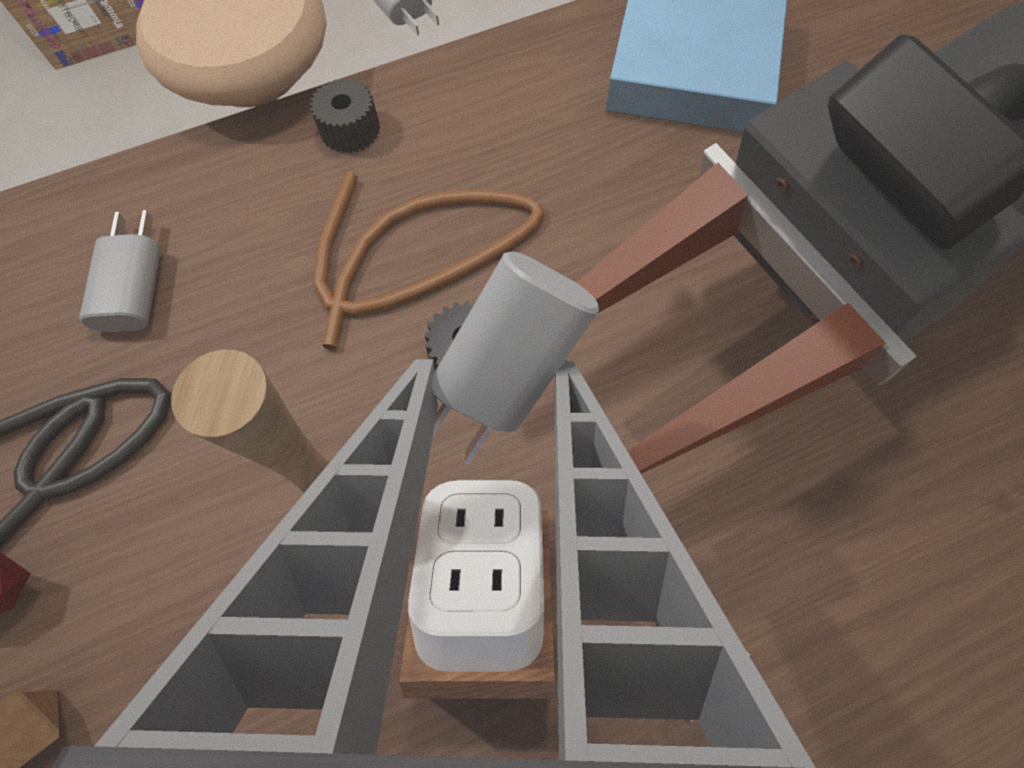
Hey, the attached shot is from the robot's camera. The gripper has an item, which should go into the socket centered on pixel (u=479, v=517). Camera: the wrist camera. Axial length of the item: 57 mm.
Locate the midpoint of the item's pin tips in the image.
(447, 448)

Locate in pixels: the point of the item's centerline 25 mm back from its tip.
(489, 380)

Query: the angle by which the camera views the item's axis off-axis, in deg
57

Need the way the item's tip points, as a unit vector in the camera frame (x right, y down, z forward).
[-0.50, 0.75, 0.43]

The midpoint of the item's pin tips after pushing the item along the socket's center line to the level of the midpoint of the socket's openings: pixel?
(457, 544)

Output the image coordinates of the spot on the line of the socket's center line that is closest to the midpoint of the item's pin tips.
(473, 421)

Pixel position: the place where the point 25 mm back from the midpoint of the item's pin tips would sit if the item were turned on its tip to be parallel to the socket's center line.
(439, 377)

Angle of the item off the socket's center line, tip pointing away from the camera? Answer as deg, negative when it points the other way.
-4

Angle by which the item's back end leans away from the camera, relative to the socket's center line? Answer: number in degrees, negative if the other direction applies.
4

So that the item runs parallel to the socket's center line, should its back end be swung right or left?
Left

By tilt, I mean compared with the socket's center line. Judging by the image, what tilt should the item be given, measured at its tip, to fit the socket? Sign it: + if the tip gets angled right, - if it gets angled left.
31°

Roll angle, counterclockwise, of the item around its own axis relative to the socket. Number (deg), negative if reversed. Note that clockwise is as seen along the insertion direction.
-2

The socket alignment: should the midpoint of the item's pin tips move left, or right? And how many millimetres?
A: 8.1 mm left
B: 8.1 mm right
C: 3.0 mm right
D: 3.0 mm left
B

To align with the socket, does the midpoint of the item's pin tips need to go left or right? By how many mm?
8.1 mm right

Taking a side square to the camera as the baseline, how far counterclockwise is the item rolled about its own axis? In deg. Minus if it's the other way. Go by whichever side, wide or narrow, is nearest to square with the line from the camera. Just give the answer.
14

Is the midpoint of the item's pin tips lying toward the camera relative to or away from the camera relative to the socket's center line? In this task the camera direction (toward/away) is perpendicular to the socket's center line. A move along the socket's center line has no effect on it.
Toward

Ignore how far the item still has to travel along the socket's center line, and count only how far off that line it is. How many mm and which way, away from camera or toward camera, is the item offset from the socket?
10.2 mm toward the camera.
